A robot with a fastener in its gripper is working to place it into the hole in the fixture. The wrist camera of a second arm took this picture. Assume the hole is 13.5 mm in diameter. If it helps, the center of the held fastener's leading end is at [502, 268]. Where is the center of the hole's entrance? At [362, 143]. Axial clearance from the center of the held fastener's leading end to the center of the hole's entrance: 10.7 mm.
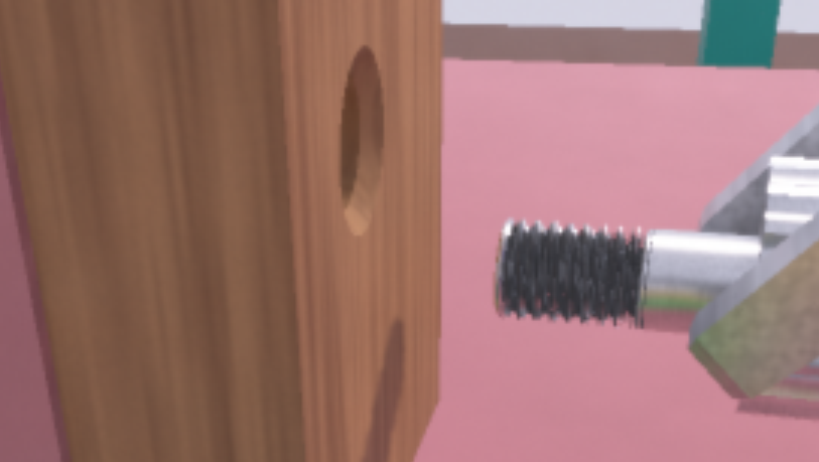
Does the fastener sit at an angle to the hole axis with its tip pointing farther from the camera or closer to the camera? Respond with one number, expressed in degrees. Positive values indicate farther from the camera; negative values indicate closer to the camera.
+2
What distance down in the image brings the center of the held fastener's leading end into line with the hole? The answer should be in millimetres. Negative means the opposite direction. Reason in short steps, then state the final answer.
Tip at [502, 268], hole at [362, 143]
Gap along the axis ≈ 10.7 mm
Pushed straight in, it lands at [415, 261]
Its miss has a component of 113.5 px down in the image
Scale that way ≈ 9.53 px/mm
Offset = 113.5 / 9.53 = 11.9 mm
=> -11.9
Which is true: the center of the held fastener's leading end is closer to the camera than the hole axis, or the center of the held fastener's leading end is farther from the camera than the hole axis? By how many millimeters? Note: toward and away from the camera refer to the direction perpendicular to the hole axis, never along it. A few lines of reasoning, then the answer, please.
Tip at [502, 268], hole at [362, 143]
Gap along the axis ≈ 10.7 mm
Pushed straight in, it lands at [415, 261]
Its miss has a component of 58.5 px farther from the camera
Scale that way ≈ 1.98 px/mm
Offset = 58.5 / 1.98 = 29.5 mm
=> Farther, 29.5 mm
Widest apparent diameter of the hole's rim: 146 px
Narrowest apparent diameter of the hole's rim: 33 px
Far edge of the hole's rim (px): [378, 147]
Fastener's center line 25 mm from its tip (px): [715, 285]
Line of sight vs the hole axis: 76 deg
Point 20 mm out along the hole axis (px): [570, 154]
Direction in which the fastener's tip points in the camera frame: [-0.97, -0.13, 0.21]
